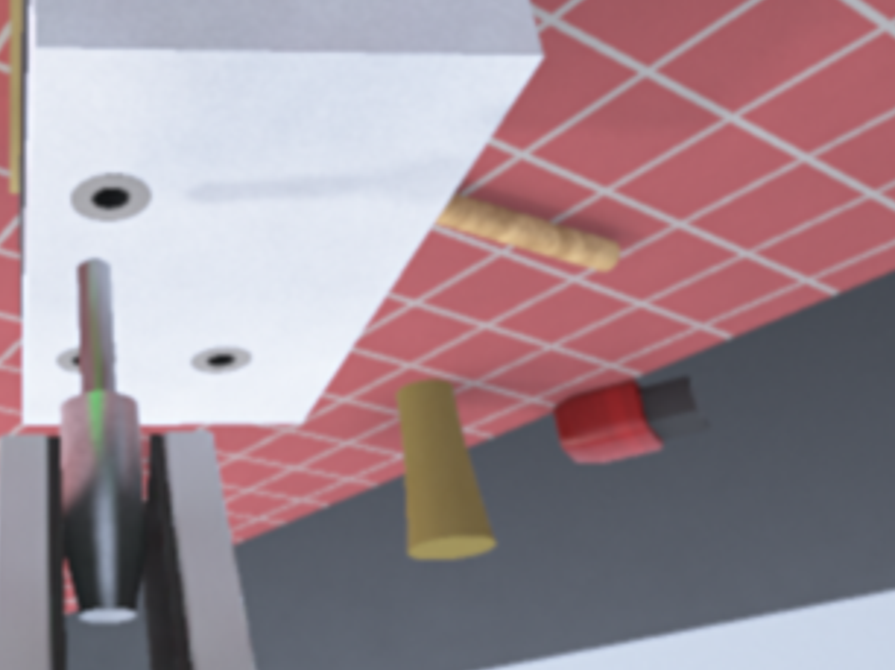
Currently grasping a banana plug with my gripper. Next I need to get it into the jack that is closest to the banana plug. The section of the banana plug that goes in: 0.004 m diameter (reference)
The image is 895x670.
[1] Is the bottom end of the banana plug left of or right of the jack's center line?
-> left
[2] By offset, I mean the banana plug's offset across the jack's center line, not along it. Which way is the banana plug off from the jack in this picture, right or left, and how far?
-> Left, 2 mm
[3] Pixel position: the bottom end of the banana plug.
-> (93, 264)
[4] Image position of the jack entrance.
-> (110, 198)
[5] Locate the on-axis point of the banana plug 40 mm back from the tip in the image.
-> (107, 610)
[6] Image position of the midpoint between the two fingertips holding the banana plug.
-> (103, 507)
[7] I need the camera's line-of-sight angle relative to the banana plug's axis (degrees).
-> 58 degrees
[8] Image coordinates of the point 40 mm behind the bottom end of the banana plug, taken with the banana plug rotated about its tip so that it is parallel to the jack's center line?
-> (107, 610)
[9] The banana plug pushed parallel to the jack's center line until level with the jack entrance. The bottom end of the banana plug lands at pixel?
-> (91, 199)
